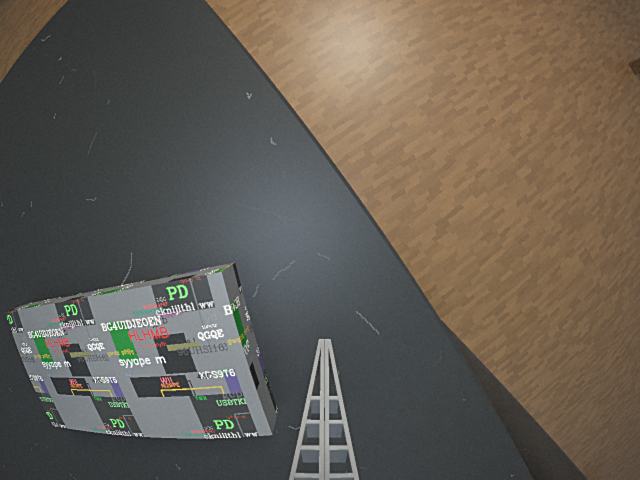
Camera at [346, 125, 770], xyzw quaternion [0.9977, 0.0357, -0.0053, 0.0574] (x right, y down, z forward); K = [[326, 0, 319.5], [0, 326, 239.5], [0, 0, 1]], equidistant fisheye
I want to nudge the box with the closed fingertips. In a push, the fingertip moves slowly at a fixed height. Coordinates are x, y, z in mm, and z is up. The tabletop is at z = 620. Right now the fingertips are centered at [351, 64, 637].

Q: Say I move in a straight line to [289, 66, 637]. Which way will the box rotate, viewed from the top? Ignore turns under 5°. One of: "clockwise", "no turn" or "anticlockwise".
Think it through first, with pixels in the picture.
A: The push goes from [324, 344] to [192, 325].
In the picture, it goes mostly left.
The center of mass is at [118, 365]. Projected to the push's height, it's at [112, 369].
The push's line passes above the center of mass.
Pushing left, above the center of mass, turns it counterclockwise.
Answer: anticlockwise

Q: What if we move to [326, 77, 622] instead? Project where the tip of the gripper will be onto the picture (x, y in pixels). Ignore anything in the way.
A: [274, 301]

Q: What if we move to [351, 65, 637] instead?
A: [324, 342]
